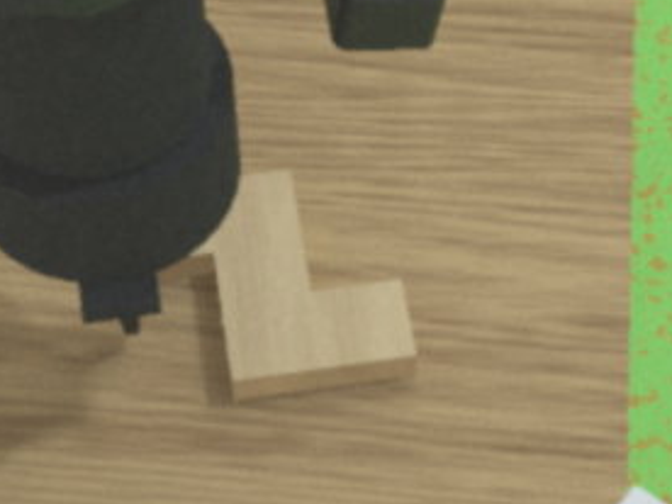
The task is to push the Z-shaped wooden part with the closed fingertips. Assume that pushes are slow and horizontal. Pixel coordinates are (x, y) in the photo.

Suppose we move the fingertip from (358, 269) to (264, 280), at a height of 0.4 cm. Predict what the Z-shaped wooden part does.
It slides along with almost no turn.
